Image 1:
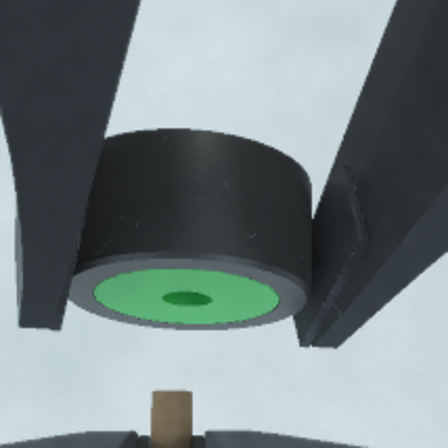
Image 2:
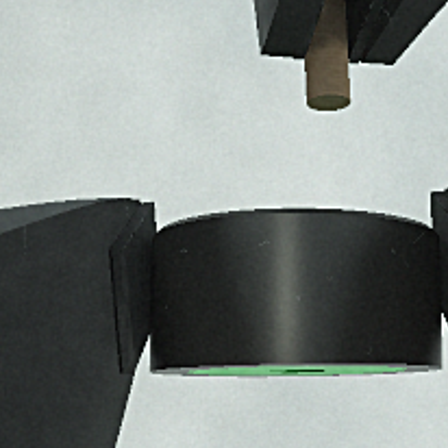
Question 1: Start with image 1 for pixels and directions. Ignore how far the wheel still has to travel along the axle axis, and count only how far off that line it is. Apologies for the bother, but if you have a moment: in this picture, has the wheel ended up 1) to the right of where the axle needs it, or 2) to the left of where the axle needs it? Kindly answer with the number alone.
1
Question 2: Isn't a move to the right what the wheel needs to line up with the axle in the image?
No
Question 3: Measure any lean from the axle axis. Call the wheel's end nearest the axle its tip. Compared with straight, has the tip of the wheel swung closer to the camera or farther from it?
closer
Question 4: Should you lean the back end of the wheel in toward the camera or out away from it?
toward
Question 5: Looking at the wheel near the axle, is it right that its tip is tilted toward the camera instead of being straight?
Yes
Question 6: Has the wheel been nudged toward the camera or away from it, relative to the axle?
Away from it
